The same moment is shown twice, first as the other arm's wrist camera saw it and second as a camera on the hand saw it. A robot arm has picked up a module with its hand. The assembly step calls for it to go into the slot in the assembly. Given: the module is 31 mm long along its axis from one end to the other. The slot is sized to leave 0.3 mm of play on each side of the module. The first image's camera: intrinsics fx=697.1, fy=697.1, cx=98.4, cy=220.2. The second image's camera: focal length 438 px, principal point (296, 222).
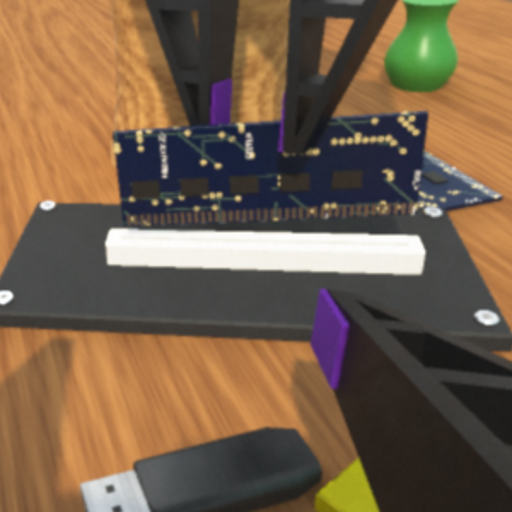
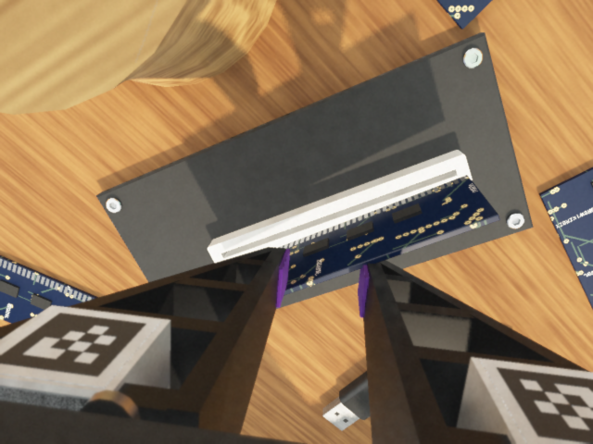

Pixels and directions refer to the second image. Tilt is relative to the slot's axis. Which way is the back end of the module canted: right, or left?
It's canted left.
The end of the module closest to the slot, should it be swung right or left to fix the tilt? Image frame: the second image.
It should be swung left.
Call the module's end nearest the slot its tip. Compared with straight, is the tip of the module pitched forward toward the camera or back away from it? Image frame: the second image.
The tip is pitched forward toward the camera.
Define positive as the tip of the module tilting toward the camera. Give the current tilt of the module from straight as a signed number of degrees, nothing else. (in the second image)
2
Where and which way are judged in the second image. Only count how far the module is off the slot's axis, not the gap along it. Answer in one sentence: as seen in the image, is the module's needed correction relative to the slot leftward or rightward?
Its needed correction is leftward.
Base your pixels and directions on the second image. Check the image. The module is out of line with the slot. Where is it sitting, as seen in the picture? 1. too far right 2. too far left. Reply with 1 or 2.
1
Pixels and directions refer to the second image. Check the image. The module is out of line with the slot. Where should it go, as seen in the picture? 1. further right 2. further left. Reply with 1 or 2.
2
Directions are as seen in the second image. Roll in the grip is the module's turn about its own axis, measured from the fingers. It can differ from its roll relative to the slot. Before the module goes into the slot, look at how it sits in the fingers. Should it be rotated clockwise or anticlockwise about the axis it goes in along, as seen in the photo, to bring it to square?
It should be rotated clockwise.
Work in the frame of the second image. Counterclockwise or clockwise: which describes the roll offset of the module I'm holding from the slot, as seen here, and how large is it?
Counterclockwise, 3°.
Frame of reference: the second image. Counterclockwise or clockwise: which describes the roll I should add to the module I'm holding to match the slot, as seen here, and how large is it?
Clockwise, 3°.
